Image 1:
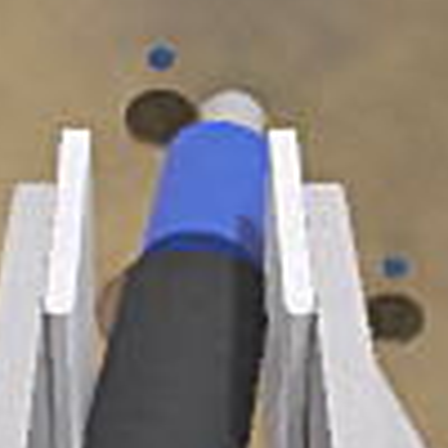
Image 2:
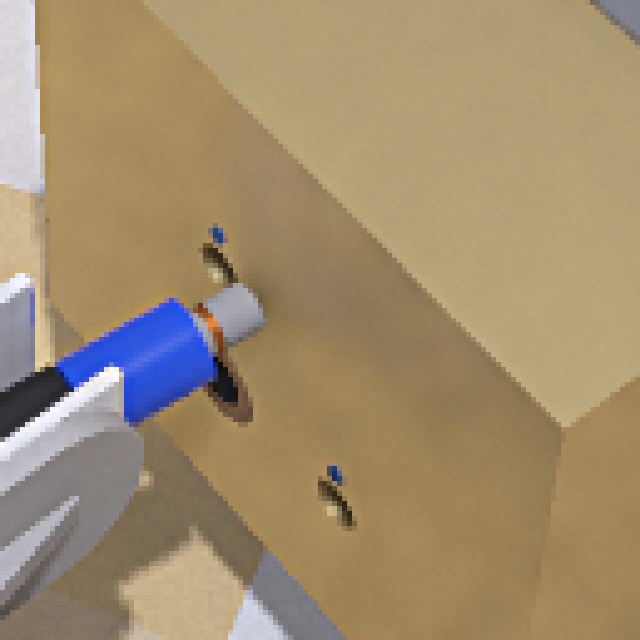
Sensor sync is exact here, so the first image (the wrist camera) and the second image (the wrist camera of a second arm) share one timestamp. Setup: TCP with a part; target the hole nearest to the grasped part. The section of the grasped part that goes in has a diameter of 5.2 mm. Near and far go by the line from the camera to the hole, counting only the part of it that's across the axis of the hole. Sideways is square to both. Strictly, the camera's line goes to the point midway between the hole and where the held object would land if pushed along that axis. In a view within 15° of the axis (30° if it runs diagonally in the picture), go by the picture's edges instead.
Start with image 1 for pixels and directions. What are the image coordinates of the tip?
(233, 118)
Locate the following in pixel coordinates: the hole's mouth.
(161, 121)
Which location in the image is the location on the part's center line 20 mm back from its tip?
(199, 280)
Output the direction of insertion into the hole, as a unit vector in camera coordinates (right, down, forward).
[0.04, -0.54, 0.84]
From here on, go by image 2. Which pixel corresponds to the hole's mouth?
(219, 268)
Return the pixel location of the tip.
(251, 304)
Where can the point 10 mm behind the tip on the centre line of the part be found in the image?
(164, 354)
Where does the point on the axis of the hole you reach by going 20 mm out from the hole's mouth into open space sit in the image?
(55, 375)
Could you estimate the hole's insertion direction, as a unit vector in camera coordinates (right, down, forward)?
[0.78, -0.43, 0.47]
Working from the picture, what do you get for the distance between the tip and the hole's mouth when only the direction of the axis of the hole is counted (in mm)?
0
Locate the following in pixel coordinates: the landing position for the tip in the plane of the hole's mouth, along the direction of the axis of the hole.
(255, 302)
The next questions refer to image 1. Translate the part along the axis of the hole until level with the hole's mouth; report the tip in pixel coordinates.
(233, 115)
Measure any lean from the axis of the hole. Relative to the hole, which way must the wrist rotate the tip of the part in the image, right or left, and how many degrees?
Left, 6 degrees
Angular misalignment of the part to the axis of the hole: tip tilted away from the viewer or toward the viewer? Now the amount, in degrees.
4 deg toward
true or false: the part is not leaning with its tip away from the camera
true
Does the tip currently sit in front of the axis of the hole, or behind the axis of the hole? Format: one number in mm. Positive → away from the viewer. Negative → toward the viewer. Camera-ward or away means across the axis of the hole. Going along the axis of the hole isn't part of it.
-1
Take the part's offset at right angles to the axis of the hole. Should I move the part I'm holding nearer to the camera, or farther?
I should move it farther.
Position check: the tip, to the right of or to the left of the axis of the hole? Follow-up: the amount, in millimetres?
6 mm right
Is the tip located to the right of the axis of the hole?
yes
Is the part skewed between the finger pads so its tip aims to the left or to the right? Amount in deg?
8 deg right
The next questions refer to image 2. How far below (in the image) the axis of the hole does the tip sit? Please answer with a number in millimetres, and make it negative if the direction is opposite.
5
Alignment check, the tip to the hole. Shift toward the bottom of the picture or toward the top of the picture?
up
